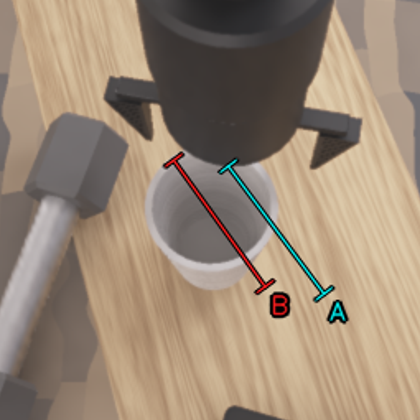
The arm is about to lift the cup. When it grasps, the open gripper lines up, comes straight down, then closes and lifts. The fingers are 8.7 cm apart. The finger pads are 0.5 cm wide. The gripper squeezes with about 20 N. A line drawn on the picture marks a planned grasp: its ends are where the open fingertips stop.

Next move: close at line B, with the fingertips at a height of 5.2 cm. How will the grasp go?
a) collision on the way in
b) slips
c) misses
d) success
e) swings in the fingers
d
